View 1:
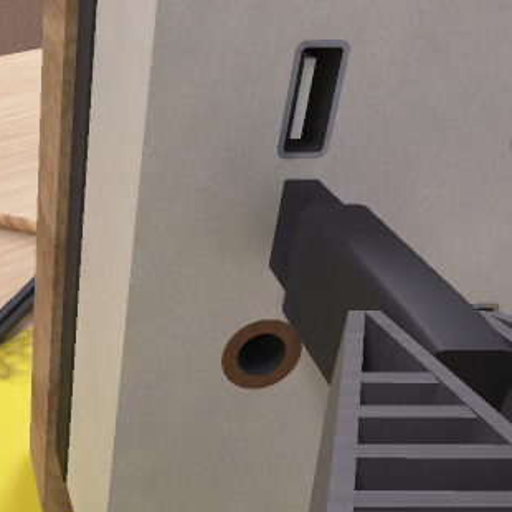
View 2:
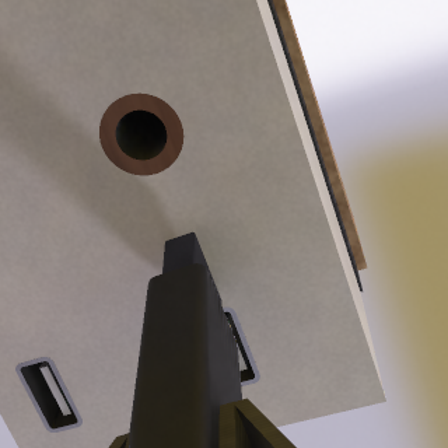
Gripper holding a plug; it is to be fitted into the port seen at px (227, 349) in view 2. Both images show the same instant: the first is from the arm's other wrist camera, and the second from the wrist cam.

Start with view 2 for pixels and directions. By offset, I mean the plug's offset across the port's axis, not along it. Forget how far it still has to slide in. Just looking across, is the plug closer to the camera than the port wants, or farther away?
closer
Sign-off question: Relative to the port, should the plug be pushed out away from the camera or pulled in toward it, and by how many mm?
Out away from the camera, 13.5 mm
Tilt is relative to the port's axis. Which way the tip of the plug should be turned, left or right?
It should be turned to the right.
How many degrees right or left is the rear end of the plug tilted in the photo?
5° right.
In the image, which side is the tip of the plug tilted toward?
Left
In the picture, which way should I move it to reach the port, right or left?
right
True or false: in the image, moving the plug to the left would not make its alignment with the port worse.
False
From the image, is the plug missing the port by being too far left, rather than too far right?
Yes
